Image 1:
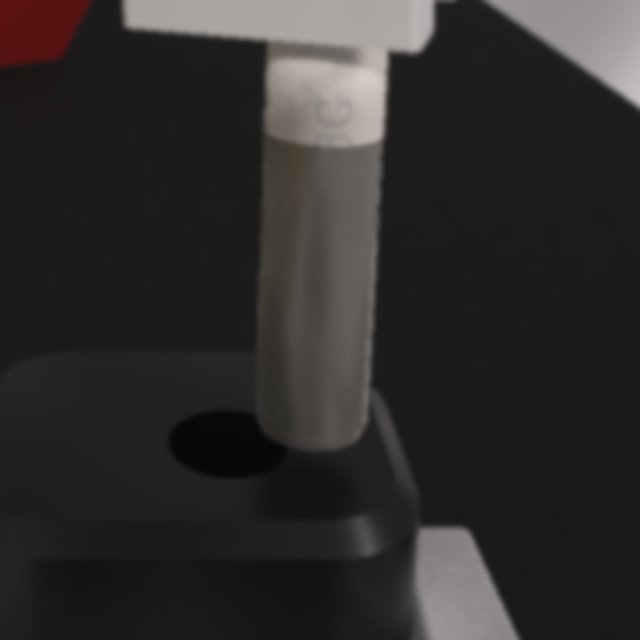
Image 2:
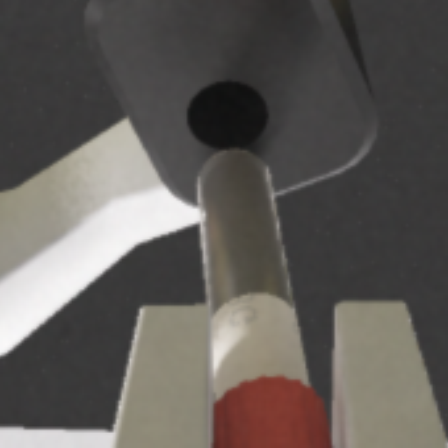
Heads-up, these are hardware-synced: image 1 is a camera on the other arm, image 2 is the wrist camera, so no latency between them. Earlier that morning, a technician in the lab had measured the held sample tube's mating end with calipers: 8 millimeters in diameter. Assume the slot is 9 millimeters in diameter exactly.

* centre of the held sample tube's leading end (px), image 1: (310, 424)
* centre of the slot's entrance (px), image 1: (227, 442)
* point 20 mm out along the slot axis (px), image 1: (231, 187)
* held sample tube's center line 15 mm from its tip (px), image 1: (319, 225)
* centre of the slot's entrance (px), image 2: (227, 116)
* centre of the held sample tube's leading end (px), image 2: (232, 176)
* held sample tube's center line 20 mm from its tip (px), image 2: (251, 314)
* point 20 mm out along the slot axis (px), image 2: (231, 243)
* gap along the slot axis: 3 mm
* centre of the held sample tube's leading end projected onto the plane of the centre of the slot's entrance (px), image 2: (232, 161)
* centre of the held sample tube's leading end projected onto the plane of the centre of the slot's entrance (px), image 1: (309, 457)
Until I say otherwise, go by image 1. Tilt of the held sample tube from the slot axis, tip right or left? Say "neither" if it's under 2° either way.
neither
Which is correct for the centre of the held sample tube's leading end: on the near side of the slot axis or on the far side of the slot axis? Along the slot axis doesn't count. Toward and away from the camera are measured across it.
near side
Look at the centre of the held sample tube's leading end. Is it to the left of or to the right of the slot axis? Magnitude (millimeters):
right, 6 mm
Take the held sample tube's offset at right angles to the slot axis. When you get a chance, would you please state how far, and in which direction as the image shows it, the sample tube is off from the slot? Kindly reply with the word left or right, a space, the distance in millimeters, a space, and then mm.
right 6 mm
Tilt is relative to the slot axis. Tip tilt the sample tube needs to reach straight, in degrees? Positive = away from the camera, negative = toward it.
+4°
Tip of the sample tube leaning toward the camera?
Yes
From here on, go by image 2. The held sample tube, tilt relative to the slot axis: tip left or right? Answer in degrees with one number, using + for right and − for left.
-4
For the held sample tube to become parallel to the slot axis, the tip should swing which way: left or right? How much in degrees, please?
right, 4°
